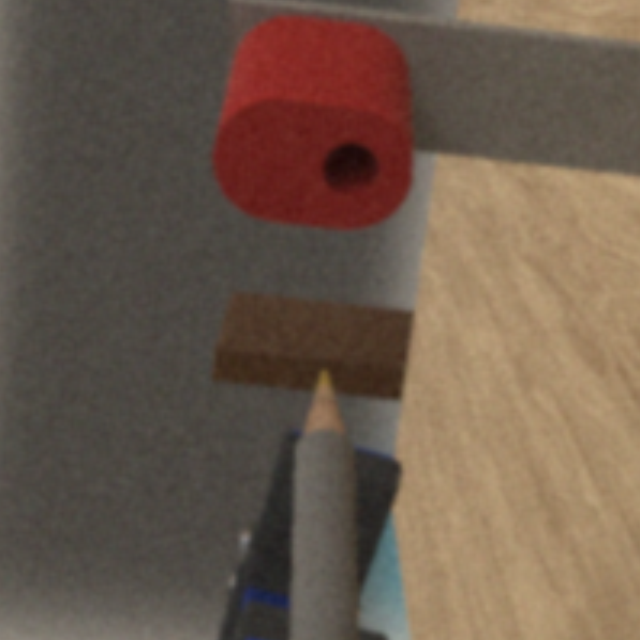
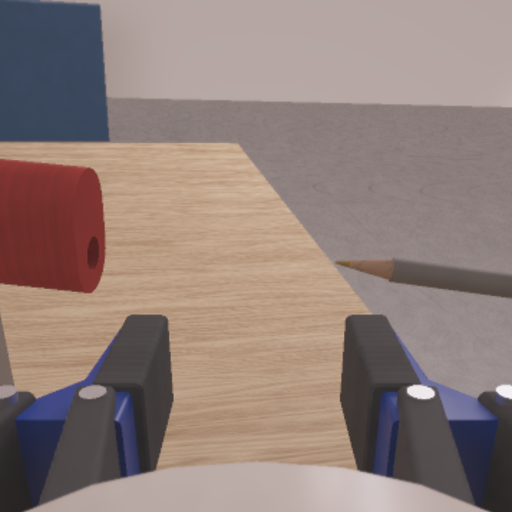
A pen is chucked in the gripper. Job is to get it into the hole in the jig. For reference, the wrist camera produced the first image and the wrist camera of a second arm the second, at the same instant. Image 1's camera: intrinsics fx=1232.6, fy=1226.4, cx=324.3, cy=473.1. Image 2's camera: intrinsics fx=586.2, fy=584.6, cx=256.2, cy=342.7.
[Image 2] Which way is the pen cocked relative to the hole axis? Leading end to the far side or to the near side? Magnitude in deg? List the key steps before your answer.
If it were straight, the pen would be seen about 94° from end-on
It's seen about 95° from end-on
Its tail end leans 95 - 94 = 1° to the far side, so its leading end points to the near side
=> near side, 1°
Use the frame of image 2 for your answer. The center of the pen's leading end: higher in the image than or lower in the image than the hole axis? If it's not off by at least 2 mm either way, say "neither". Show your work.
Leading end at (335, 262), hole at (93, 253)
Gap along the axis ≈ 72.5 mm
Pushed straight in, it lands at (98, 237)
Its miss has a component of 16.4 px toward the top of the picture
Scale that way ≈ 3.32 px/mm
Offset = 16.4 / 3.32 = 4.9 mm
=> higher
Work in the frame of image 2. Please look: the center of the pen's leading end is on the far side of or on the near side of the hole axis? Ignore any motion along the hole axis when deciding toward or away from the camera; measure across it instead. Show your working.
Image 2: leading end at (335, 262), hole at (93, 253)
Image 1: leading end at (324, 372), hole at (351, 169)
Let g be the gap along the axis, d the offset away from image 2's camera, and s the offset downward in image 2
s ≈ -5.0 mm
In image 2 it looks 69.9 mm out along the axis: 0.95 g + 0.32 d = 69.9
In image 1 it looks 27.1 mm out along the axis: 0.44 g - 0.78 d + 0.45 s = 27.1
Solving: g = 72.5 mm, d = 3.3 mm
=> far side
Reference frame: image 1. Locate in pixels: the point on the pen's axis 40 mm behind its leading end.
(324, 581)
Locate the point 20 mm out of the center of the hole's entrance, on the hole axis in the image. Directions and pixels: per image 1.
(349, 222)
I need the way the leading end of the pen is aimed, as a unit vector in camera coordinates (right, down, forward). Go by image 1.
[0.00, -0.65, 0.76]
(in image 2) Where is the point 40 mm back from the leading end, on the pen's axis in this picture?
(467, 280)
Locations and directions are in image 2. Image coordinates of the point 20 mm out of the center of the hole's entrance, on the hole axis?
(158, 260)
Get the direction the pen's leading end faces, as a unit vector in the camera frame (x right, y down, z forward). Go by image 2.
[-0.99, -0.14, 0.02]
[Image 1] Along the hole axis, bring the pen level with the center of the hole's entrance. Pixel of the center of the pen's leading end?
(338, 140)
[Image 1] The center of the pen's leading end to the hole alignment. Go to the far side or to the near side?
far side
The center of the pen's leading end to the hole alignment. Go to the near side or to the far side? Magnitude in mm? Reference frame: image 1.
far side, 5.7 mm
